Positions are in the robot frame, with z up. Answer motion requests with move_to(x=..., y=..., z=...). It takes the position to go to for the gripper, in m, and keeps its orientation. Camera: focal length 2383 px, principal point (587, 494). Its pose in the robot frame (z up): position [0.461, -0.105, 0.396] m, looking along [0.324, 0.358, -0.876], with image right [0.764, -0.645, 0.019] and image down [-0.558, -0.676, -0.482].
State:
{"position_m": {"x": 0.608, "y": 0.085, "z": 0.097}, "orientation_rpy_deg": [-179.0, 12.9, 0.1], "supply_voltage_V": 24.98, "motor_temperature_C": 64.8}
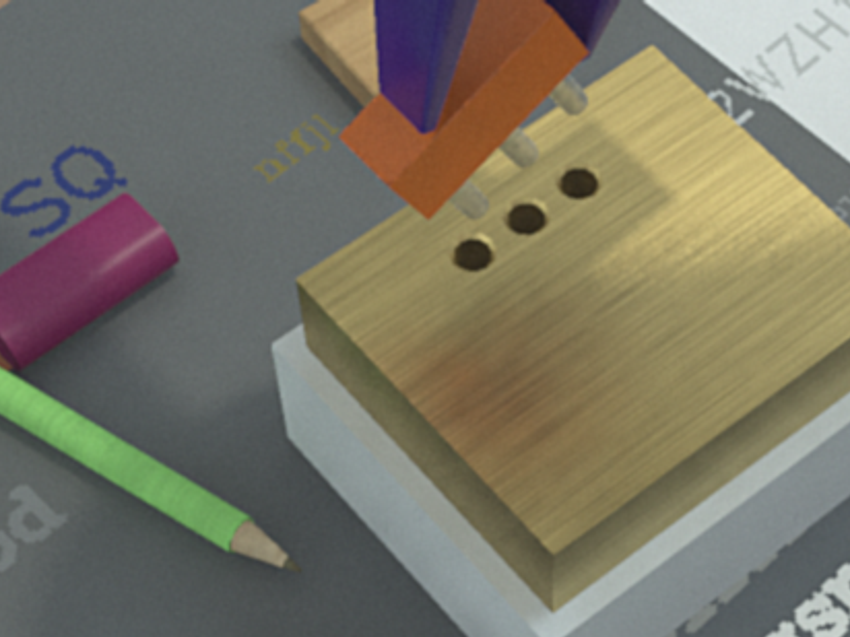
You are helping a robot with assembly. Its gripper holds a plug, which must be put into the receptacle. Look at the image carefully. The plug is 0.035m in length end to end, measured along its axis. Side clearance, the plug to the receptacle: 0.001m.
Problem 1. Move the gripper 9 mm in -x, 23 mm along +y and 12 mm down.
move_to(x=0.599, y=0.108, z=0.085)

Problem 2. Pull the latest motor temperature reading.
64.8 C
